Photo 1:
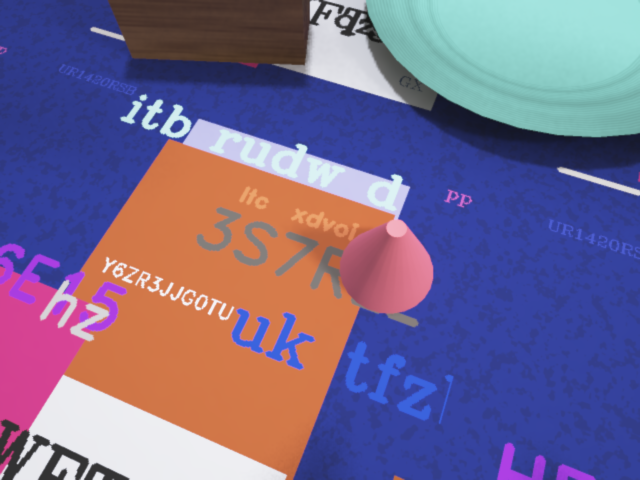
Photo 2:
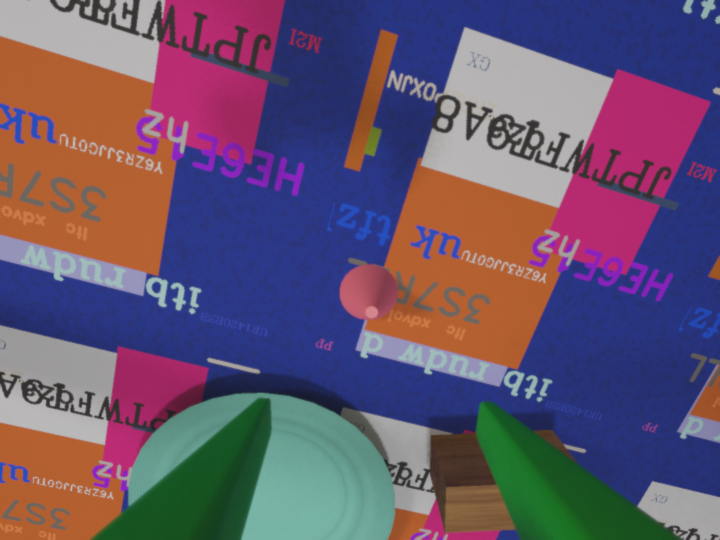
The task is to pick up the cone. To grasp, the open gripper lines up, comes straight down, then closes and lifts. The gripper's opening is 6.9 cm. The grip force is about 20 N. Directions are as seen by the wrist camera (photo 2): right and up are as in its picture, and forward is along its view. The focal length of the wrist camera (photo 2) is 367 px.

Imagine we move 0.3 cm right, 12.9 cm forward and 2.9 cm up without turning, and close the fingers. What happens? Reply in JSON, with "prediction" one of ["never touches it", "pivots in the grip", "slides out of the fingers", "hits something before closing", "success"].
{"prediction": "success"}
